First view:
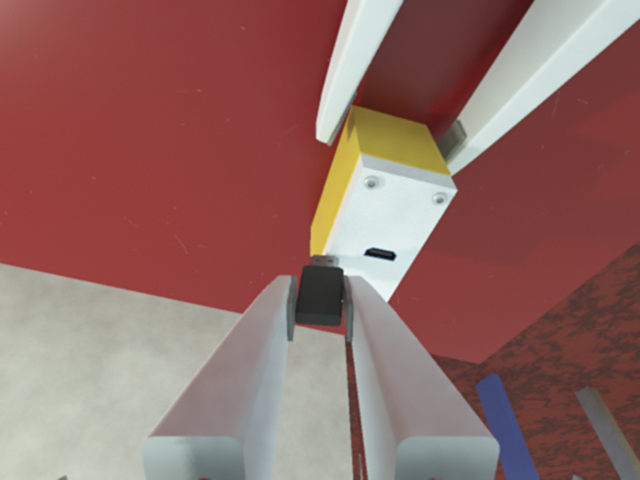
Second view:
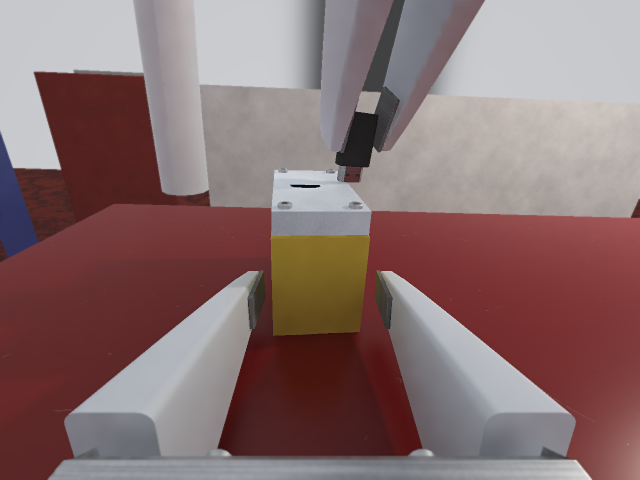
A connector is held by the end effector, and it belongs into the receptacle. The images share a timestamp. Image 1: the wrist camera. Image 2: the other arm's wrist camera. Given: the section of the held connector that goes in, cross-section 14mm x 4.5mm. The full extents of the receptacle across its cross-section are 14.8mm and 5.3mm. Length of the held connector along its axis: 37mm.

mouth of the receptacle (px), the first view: (381, 253)
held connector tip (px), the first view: (324, 258)
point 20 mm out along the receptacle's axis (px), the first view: (386, 285)
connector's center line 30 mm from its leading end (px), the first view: (319, 306)
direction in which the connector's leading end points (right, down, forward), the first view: [0.08, -0.64, 0.76]
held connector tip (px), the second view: (349, 181)
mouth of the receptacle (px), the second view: (305, 186)
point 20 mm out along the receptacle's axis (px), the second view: (306, 147)
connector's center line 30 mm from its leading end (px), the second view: (358, 125)
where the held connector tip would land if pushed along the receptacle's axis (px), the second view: (349, 182)
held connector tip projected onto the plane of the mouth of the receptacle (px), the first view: (324, 257)
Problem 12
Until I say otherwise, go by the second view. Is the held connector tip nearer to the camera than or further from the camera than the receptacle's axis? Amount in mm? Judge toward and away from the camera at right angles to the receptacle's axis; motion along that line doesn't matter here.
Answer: further, 12.9 mm
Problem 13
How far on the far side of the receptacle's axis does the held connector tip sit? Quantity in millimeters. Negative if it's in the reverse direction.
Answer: 12.9
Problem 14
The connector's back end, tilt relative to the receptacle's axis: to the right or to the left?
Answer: right
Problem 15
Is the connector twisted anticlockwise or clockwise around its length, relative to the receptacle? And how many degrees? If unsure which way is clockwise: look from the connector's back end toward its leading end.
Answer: anticlockwise, 15 deg
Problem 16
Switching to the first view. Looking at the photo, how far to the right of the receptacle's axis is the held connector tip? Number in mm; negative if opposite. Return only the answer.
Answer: -27.2
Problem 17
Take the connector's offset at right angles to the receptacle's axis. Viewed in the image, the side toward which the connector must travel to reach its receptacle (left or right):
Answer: Right
